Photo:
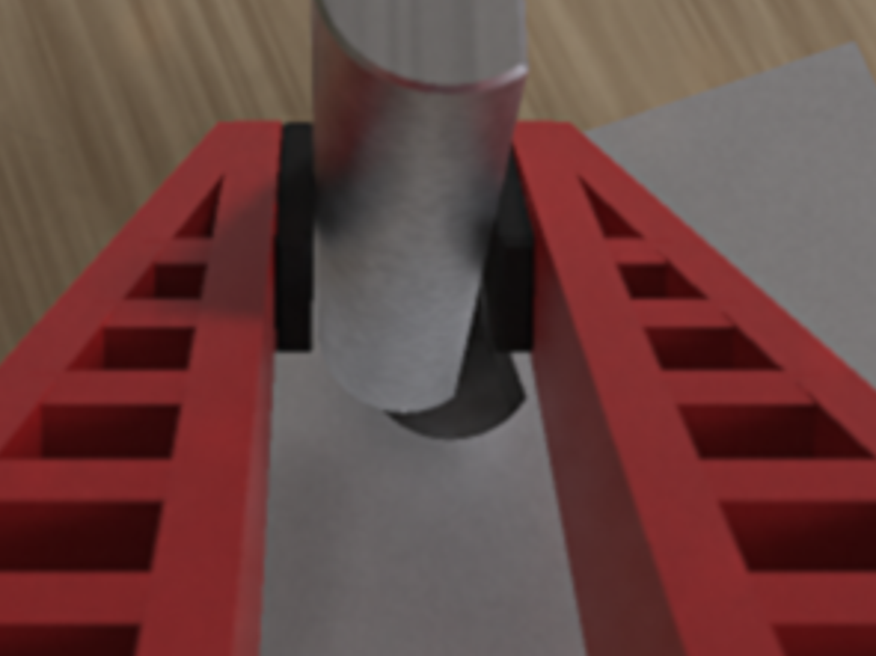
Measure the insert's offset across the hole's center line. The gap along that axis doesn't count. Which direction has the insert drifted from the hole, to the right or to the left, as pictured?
It has drifted to the left.
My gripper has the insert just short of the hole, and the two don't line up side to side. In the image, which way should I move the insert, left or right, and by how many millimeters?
Right, 3.8 mm
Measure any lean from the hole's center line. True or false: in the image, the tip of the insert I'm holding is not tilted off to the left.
False
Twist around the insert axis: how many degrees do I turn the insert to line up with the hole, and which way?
18°, counterclockwise
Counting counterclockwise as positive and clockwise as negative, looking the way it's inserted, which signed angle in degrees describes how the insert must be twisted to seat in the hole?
18°
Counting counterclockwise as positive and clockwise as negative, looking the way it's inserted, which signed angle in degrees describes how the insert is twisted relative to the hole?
-18°
